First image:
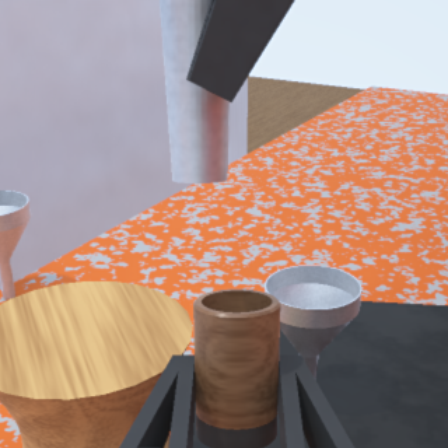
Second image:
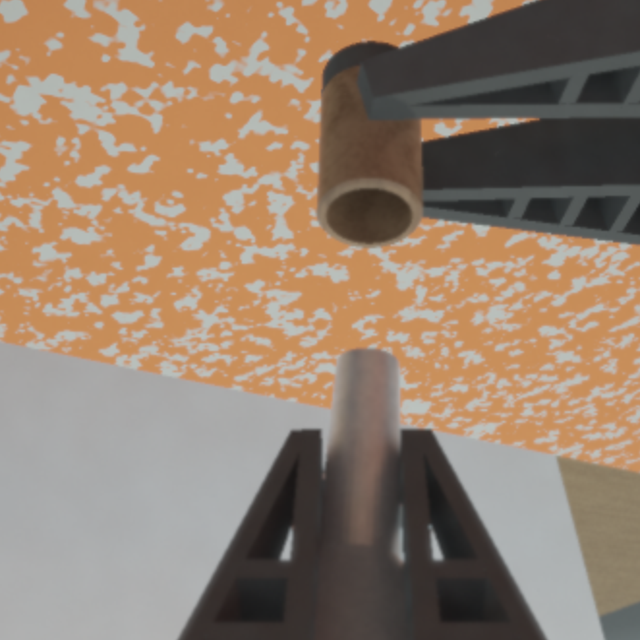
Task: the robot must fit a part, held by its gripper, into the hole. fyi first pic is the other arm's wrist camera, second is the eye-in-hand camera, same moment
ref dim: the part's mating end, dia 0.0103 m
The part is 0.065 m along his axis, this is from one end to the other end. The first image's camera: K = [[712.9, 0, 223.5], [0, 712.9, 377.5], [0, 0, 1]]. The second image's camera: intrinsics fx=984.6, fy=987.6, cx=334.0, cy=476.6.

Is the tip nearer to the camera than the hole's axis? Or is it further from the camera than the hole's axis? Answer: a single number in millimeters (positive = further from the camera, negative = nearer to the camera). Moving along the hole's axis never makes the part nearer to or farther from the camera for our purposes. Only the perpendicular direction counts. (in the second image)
6
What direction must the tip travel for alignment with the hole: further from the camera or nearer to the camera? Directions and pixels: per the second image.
Nearer
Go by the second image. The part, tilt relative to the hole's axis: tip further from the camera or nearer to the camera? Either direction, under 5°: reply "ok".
ok
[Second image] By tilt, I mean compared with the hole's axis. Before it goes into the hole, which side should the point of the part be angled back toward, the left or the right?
It should be angled back toward the left.
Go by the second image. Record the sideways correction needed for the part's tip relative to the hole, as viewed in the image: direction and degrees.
Left, 2.0°
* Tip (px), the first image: (200, 180)
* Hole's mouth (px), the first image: (236, 301)
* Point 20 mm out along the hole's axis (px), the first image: (236, 173)
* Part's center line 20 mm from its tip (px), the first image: (196, 31)
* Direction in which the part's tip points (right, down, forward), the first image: [0.01, 0.93, 0.37]
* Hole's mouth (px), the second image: (369, 217)
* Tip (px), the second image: (368, 364)
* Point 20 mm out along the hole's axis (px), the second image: (367, 347)
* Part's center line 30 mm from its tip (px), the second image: (356, 586)
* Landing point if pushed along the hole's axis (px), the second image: (369, 243)
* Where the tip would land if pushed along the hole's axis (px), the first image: (202, 302)
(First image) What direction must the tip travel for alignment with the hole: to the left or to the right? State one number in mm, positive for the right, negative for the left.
6
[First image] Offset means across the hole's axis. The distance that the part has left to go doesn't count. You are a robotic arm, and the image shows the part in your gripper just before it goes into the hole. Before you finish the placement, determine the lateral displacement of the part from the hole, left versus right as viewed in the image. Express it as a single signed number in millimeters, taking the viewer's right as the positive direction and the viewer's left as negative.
-6 mm
